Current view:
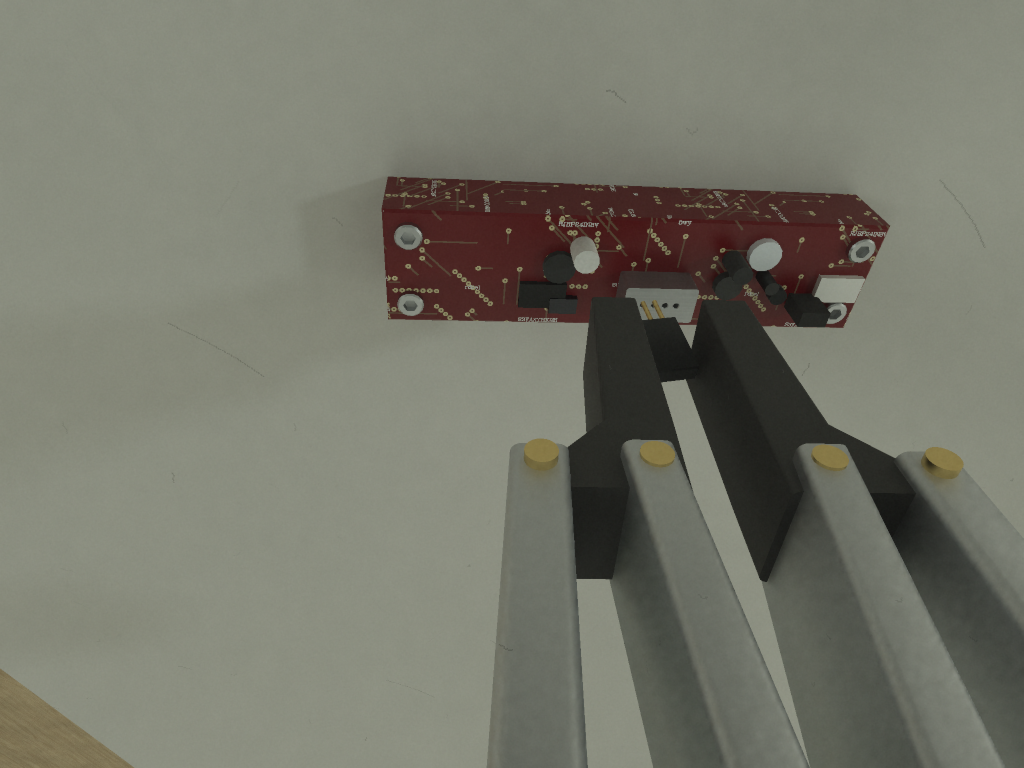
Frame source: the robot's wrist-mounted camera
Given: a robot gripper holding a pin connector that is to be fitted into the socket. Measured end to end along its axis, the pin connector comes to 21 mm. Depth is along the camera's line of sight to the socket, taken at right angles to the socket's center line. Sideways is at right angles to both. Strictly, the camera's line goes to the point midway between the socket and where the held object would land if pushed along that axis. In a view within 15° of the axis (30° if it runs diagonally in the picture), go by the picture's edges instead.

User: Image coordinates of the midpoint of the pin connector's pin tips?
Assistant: (637, 303)
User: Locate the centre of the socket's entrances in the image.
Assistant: (659, 305)
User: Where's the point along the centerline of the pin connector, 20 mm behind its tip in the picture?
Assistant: (669, 373)
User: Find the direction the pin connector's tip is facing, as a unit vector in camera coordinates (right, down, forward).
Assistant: [-0.19, -0.75, 0.63]
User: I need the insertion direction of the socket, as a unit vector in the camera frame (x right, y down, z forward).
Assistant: [-0.06, -0.64, 0.77]
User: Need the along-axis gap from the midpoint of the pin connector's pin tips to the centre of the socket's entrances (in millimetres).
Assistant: 7.8 mm
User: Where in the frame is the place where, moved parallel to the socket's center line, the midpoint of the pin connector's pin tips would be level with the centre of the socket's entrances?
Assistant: (629, 284)
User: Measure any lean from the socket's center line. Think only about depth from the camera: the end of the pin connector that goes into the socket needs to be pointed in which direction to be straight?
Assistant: Away from the camera
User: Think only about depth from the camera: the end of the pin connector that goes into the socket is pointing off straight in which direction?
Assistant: Toward the camera
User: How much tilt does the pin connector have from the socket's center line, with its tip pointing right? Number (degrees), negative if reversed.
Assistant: -2
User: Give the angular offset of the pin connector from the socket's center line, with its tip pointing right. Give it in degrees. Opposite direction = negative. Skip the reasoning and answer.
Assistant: -2
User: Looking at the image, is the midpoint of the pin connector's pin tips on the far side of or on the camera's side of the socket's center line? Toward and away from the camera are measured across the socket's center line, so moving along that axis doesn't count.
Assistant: camera's side
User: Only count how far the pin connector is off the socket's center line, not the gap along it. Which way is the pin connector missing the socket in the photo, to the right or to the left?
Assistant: It's missing it to the left.
